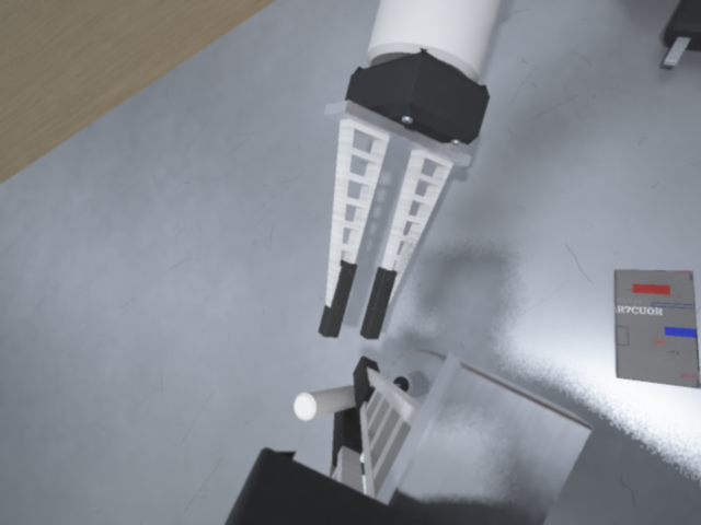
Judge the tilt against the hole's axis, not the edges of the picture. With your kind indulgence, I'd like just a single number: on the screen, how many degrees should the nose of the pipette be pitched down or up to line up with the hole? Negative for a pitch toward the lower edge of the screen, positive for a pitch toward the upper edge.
-5°
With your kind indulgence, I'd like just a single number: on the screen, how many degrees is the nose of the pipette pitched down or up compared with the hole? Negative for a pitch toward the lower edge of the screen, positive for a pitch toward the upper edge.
+5°
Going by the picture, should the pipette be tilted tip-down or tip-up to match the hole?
tip-down
